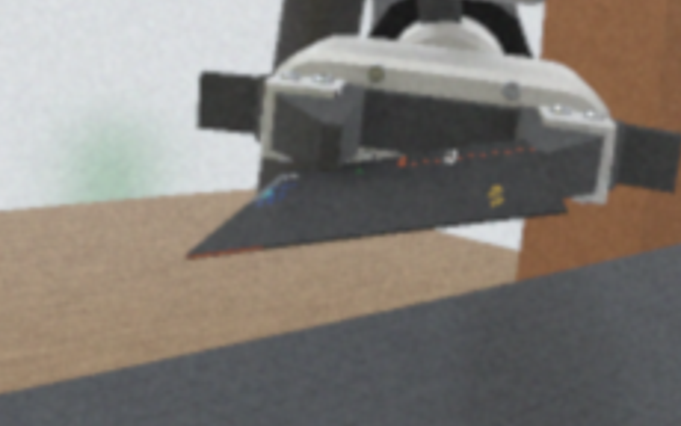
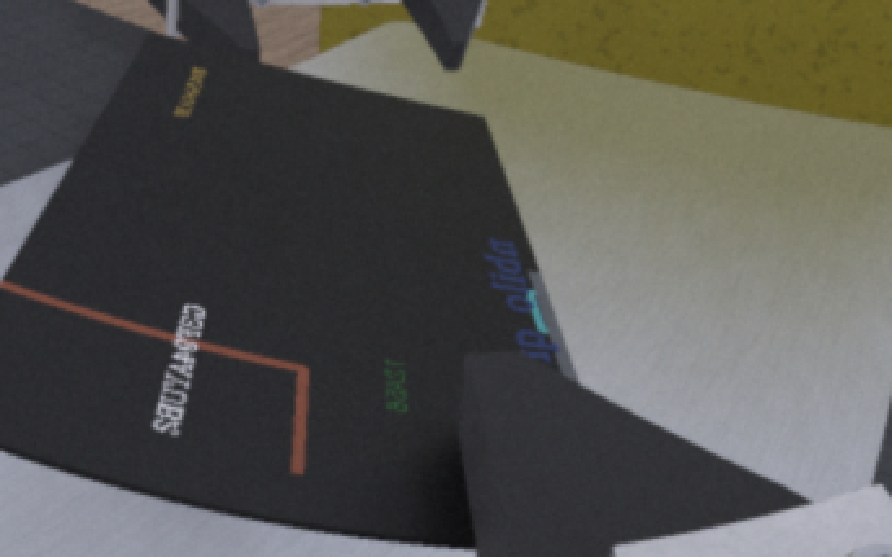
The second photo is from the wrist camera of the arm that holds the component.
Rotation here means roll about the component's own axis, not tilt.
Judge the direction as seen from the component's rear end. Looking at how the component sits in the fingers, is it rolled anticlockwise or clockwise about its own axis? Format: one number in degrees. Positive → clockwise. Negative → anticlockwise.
15.1

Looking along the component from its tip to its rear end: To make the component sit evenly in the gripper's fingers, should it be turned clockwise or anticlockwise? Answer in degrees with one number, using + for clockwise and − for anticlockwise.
15.1

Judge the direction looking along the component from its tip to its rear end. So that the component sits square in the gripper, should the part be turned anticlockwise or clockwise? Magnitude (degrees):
15.1 degrees clockwise

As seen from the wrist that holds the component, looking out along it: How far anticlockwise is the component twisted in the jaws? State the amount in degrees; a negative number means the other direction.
-15.1
